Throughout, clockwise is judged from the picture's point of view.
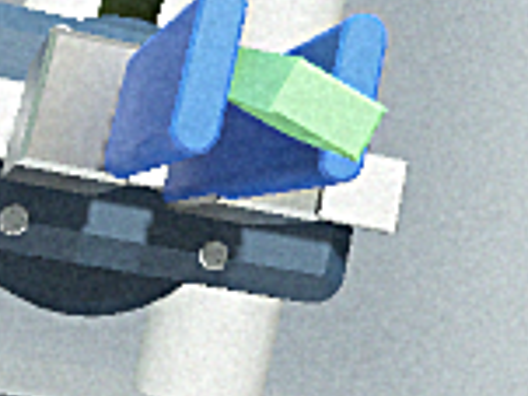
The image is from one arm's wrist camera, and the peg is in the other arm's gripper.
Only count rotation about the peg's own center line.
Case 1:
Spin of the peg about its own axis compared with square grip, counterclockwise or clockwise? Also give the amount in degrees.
17.3° clockwise
